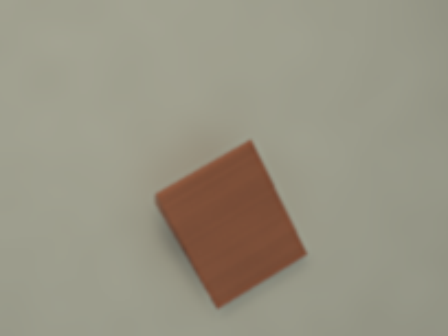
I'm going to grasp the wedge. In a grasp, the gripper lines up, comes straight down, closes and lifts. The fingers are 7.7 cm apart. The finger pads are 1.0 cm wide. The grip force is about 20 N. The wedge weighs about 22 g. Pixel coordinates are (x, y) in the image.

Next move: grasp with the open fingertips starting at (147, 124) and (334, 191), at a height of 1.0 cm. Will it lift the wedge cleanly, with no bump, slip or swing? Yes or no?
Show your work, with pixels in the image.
Way in: clear.
The fingers overlap it by 1.1 cm from their tips.
They meet a corner or a slope.
That's too steep for friction to hold.
Answer: No
